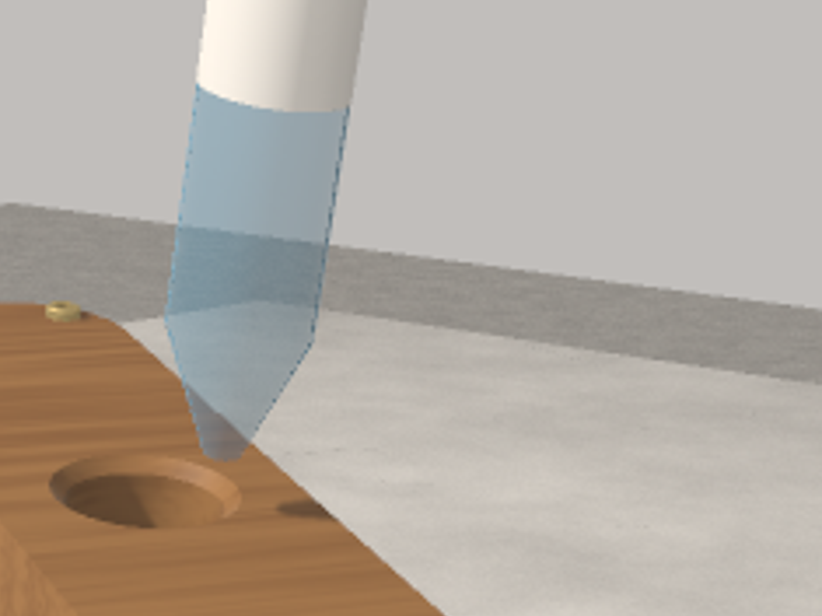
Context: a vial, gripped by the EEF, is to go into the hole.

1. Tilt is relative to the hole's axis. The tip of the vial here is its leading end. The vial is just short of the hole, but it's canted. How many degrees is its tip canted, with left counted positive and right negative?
+3°

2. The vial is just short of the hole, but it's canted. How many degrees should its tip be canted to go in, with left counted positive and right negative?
-3°

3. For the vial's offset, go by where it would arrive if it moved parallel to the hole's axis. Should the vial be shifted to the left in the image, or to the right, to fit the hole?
It should be shifted to the left.

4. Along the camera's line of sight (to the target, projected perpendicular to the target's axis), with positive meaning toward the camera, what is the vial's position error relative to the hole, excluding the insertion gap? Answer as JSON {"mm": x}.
{"mm": 4}

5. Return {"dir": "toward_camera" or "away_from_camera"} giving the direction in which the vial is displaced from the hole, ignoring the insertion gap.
{"dir": "toward_camera"}

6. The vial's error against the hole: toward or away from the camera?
Toward
